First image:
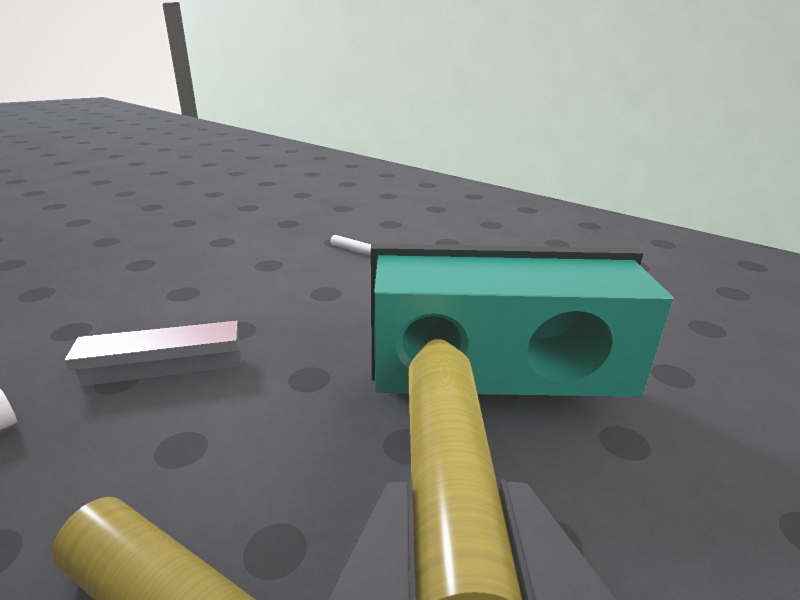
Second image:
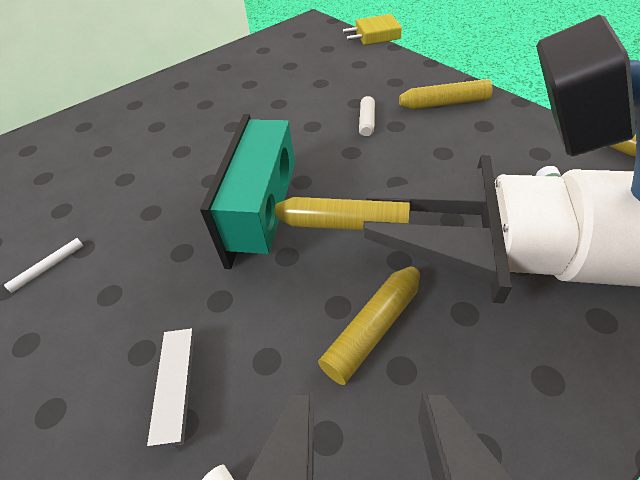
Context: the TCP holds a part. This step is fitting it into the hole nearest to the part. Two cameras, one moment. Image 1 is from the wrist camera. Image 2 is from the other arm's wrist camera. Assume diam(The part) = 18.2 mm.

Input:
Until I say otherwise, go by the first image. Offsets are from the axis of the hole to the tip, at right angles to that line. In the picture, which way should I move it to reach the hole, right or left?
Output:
left

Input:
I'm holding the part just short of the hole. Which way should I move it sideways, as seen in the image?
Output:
Left.

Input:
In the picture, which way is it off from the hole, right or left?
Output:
right
